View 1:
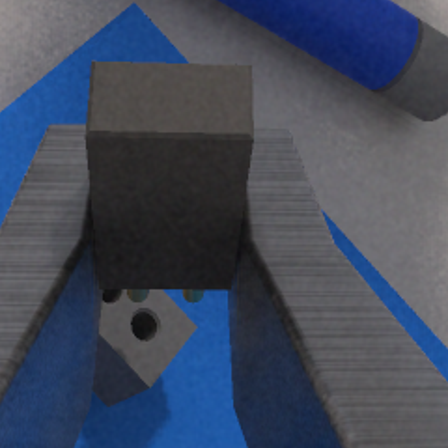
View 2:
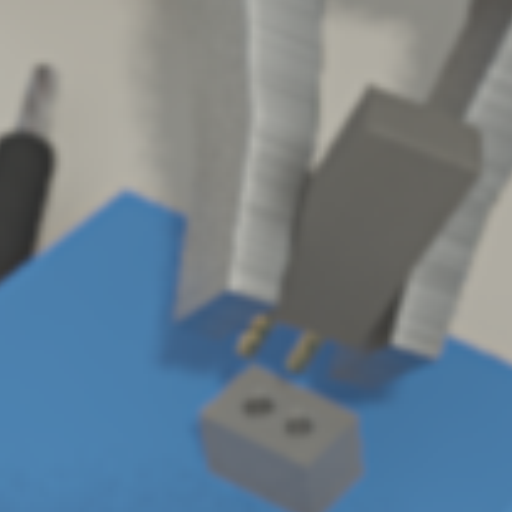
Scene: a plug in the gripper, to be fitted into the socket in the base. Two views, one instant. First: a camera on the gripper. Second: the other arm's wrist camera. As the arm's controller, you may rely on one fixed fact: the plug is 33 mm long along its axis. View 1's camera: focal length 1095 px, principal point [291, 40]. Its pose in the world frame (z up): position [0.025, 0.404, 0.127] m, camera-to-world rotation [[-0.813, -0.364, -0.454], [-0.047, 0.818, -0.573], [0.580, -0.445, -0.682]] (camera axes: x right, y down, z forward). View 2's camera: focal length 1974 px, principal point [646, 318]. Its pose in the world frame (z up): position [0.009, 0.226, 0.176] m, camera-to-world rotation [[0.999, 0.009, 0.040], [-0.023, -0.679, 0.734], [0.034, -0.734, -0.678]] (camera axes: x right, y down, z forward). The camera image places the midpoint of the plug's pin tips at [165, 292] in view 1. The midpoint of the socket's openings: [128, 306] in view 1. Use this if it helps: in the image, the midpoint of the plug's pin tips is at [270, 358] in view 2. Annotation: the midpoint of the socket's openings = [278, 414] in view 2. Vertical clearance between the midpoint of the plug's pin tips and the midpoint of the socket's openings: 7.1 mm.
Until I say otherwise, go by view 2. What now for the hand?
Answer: Tilt the plug's tail end 29° left and 8° to the far side, pivoting on its tip. Twist it 37° clockwise, as seen from its tail end. Move the plug 0.0007 m to the near side. Then push it straight in.

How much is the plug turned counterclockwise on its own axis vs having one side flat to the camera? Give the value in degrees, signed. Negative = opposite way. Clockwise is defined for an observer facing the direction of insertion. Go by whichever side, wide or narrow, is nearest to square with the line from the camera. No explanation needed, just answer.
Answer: 22
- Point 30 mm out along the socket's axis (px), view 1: [310, 200]
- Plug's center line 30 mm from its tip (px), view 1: [170, 123]
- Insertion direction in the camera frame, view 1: [-0.58, 0.44, 0.68]
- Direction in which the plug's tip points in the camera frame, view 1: [-0.10, 0.58, 0.81]
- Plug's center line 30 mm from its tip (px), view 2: [409, 152]
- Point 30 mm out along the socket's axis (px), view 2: [247, 179]
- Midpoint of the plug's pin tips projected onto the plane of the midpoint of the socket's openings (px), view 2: [277, 409]
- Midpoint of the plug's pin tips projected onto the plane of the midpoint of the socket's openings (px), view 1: [128, 313]

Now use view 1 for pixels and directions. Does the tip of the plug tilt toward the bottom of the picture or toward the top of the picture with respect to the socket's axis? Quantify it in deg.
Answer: Down, 20°

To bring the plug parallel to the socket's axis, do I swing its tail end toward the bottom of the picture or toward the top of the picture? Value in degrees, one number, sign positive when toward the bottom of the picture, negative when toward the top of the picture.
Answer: 20

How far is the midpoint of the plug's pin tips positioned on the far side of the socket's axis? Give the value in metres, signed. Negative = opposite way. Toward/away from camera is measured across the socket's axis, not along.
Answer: -0.0003
